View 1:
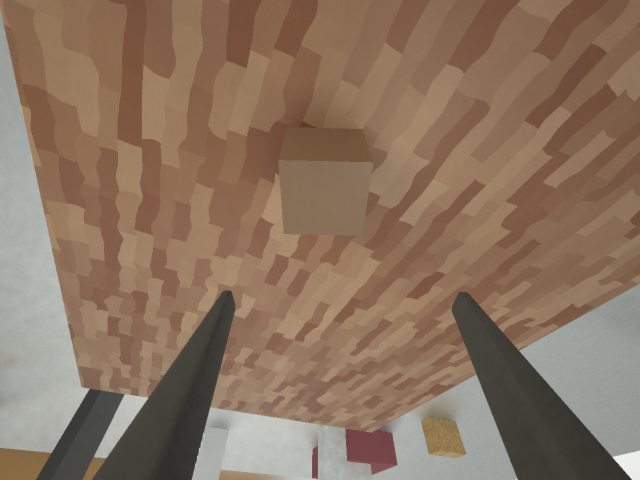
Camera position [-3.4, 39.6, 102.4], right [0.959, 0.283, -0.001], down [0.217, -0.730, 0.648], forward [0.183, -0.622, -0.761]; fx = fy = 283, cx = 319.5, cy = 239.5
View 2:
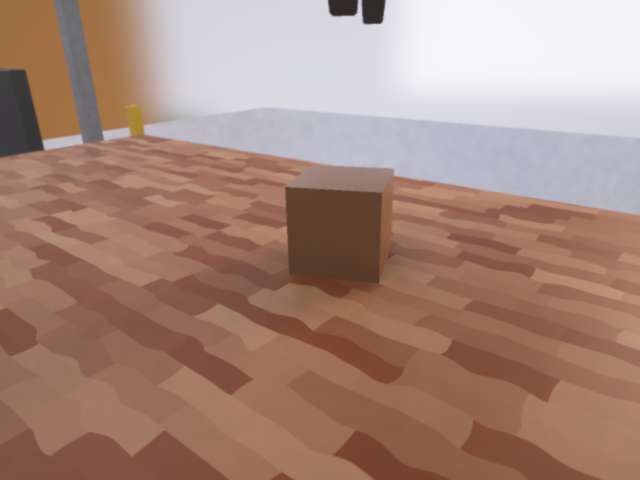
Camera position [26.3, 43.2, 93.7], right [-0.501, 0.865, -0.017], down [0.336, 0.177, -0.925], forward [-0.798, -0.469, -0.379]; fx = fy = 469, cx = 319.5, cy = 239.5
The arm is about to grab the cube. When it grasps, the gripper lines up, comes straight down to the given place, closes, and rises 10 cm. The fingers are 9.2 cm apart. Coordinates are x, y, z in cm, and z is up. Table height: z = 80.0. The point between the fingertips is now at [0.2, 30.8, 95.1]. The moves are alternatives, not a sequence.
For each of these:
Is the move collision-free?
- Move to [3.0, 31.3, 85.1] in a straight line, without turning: No.
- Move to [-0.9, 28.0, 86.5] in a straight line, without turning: Yes.
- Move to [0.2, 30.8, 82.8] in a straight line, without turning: Yes.
